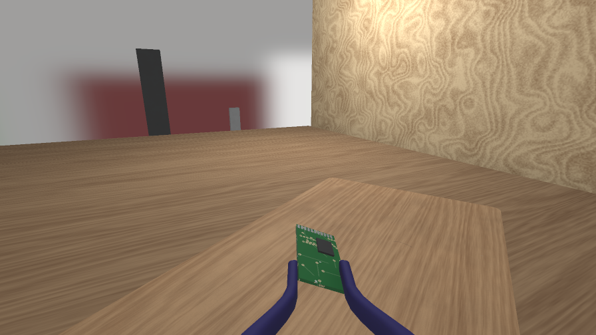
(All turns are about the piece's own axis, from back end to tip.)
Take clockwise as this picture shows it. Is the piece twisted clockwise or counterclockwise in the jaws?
clockwise
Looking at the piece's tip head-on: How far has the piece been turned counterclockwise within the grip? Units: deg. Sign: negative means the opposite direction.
21
